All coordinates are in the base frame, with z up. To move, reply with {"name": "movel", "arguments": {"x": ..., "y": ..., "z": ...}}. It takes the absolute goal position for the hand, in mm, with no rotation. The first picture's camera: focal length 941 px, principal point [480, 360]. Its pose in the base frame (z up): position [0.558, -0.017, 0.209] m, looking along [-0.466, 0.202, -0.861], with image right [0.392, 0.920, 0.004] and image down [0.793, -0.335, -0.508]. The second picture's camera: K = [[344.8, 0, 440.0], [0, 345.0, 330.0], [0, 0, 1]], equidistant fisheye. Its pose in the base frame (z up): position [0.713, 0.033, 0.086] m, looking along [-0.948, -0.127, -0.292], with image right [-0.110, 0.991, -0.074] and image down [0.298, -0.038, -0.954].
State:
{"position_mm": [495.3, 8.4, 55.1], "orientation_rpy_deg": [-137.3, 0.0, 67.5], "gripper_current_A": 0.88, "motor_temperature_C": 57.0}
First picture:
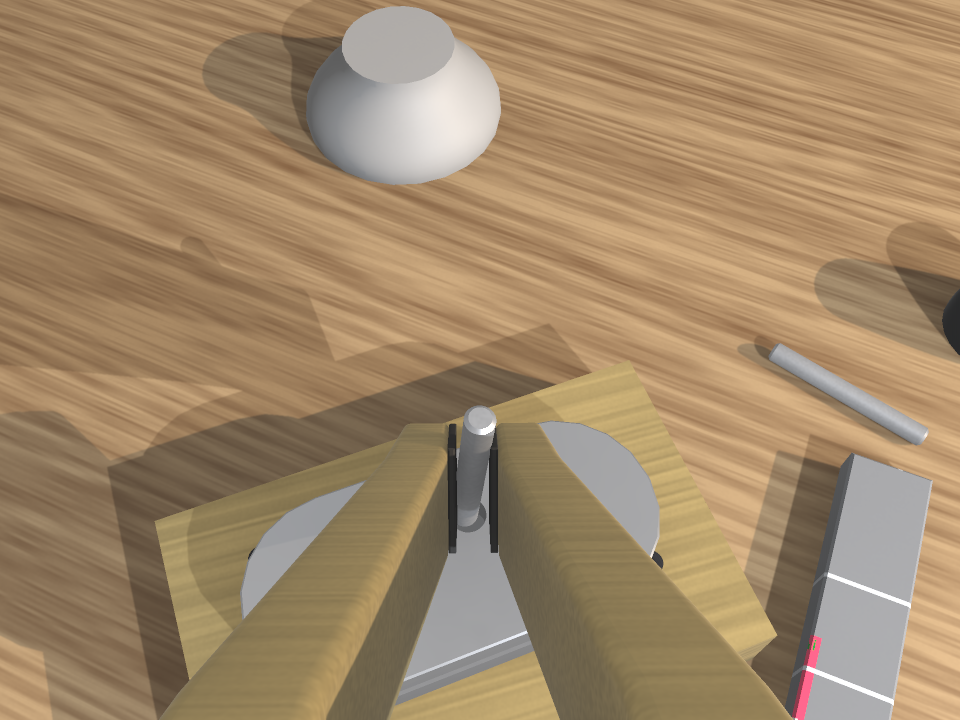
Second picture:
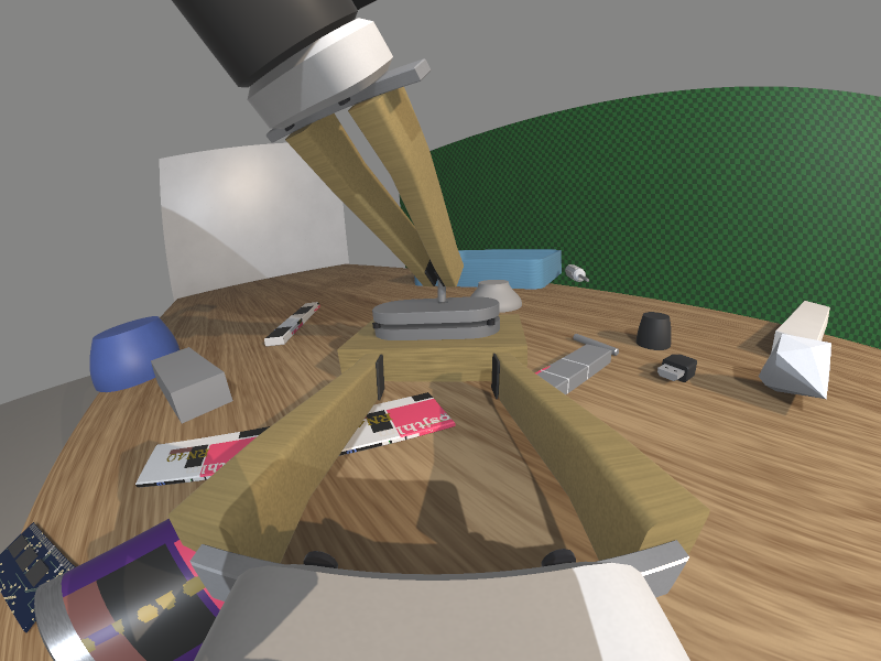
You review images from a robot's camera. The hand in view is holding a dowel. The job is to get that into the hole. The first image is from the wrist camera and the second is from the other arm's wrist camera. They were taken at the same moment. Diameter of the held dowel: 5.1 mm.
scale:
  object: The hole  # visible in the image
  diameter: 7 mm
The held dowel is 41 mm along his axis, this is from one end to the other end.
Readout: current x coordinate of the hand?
495.3 mm
